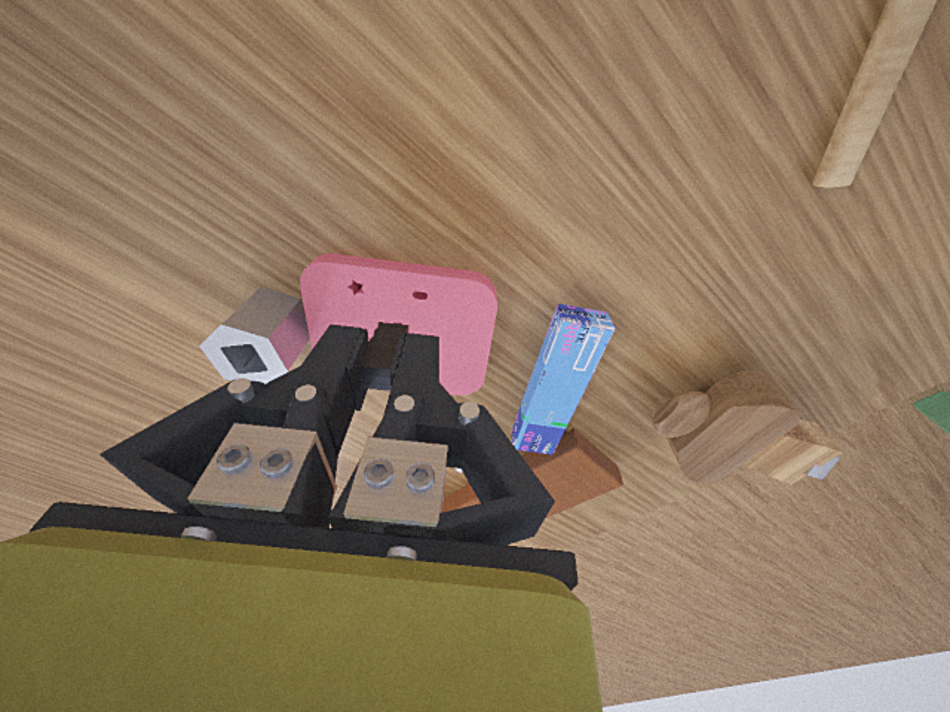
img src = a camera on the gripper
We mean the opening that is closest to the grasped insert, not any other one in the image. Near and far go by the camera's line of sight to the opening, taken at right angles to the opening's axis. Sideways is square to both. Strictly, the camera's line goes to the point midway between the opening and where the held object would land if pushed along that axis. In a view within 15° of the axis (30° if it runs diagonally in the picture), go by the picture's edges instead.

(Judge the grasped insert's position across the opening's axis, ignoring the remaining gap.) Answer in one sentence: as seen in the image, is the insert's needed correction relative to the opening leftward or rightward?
Its needed correction is rightward.

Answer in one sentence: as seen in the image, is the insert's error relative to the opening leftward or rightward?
Its error is leftward.
